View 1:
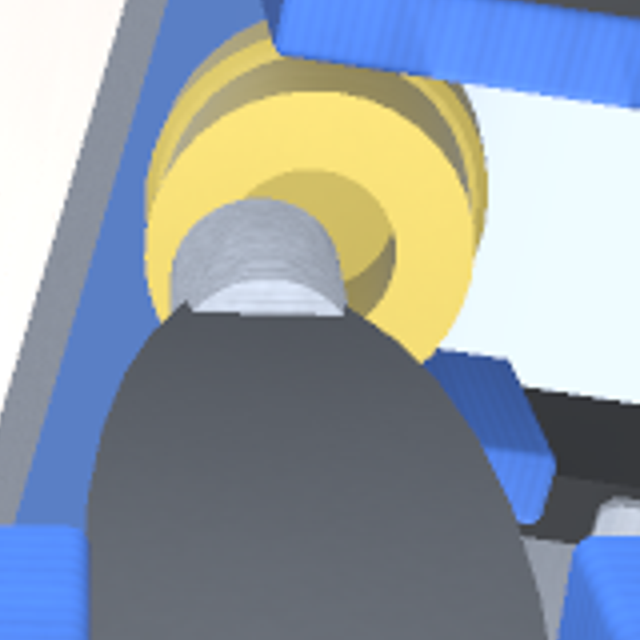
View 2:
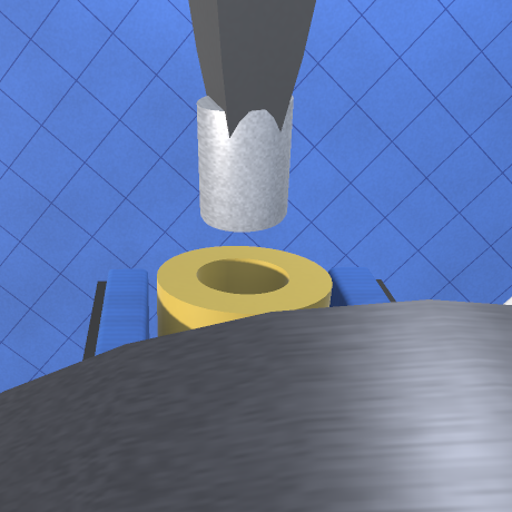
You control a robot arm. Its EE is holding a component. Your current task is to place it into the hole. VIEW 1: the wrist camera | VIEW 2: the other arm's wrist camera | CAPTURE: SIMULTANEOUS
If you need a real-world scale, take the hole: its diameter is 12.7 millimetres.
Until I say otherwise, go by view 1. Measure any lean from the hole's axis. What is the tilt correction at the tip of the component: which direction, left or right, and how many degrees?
Right, 6°
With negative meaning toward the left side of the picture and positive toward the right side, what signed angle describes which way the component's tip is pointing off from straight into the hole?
-6°
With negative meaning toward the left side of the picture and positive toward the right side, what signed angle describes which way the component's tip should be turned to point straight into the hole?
+6°
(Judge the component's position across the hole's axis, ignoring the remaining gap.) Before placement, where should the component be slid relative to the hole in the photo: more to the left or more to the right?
It should be slid more to the right.
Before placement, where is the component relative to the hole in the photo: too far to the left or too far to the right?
It's too far to the left.
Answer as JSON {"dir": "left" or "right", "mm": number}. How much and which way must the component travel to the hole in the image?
{"dir": "right", "mm": 3}
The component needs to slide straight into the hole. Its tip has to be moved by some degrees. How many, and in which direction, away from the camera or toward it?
4 degrees, away from the camera.
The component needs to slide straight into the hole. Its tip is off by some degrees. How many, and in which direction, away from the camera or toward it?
4 degrees, toward the camera.
